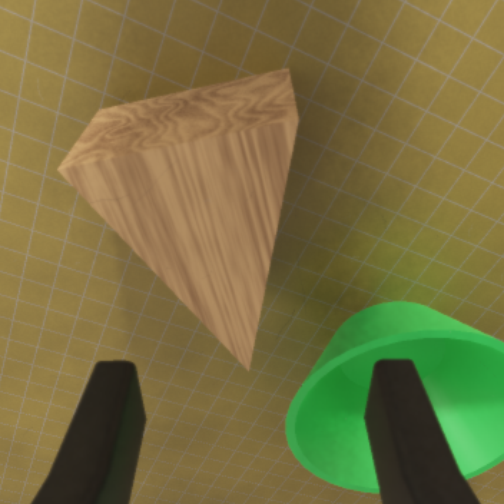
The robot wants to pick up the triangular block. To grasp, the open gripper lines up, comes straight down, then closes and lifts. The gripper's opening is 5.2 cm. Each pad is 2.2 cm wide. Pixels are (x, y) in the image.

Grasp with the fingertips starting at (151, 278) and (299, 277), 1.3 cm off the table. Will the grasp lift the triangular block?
Yes
